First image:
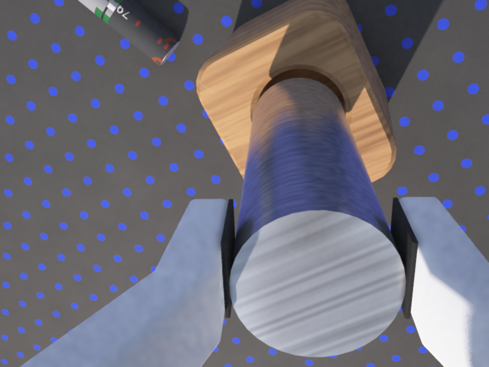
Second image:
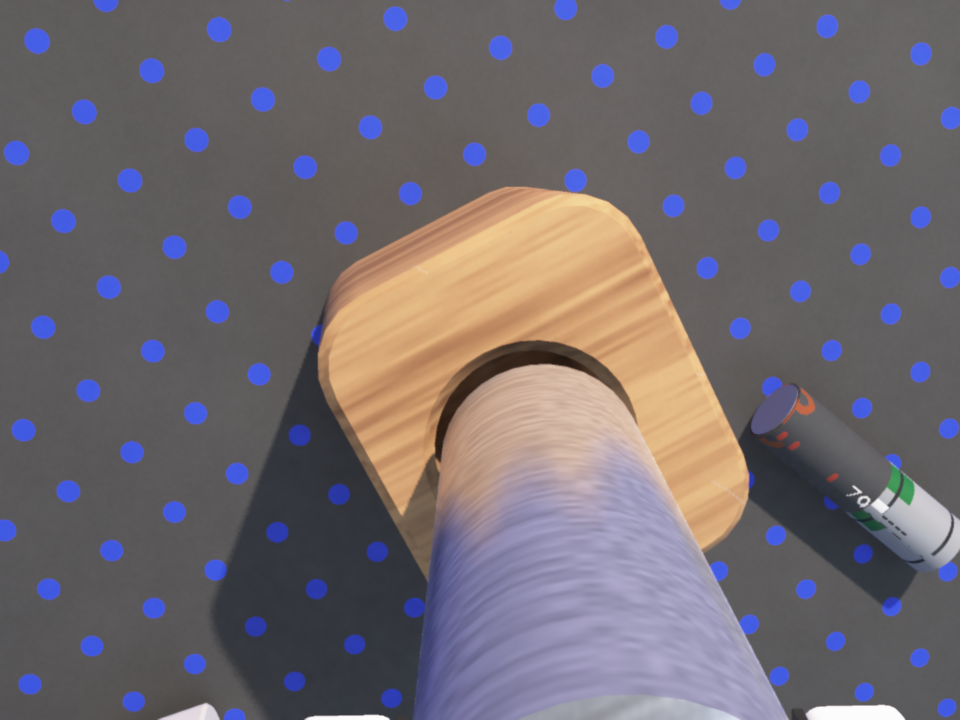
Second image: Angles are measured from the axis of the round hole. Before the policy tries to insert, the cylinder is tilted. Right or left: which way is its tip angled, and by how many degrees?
Right, 7 degrees
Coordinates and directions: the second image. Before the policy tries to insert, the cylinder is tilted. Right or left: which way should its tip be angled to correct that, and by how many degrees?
Left, 7 degrees
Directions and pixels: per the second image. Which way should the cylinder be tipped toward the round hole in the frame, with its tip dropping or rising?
dropping
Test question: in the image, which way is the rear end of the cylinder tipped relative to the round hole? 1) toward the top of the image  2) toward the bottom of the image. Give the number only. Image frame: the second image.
2
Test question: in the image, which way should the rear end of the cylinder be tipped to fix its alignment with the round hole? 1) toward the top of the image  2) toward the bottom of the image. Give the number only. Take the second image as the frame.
1
